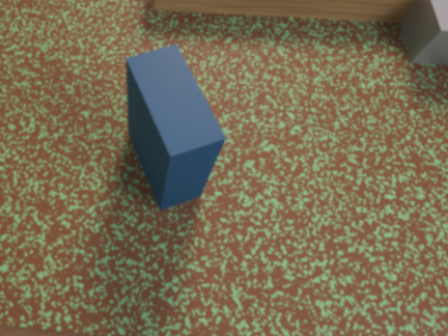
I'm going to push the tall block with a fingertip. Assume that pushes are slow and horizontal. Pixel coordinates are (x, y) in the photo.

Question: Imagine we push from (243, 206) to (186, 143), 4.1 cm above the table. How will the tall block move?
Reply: It slides along with almost no turn.
